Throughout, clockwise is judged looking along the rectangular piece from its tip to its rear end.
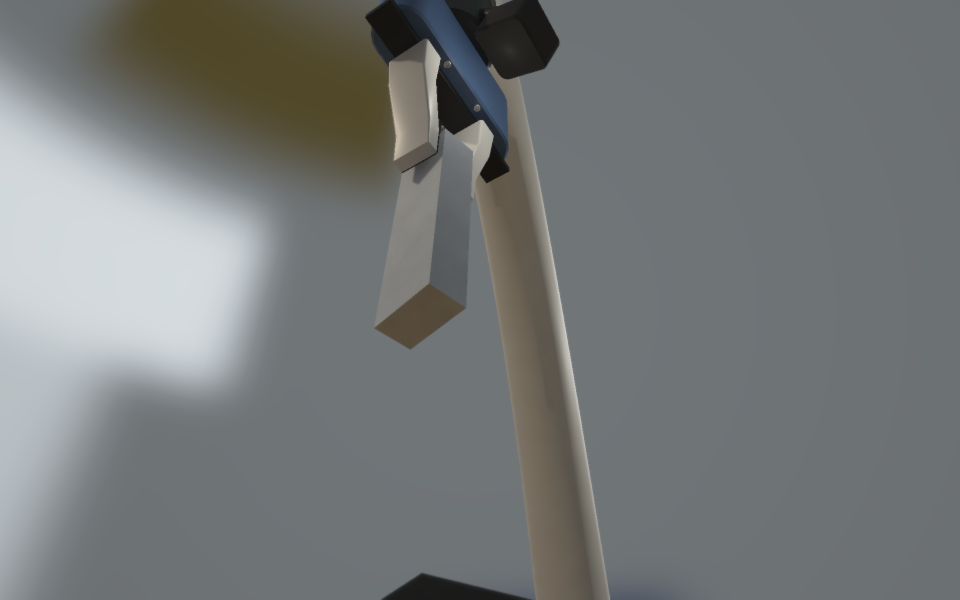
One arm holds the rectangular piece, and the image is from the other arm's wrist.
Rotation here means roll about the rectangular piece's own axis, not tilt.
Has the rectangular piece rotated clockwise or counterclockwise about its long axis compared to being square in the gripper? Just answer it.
counterclockwise
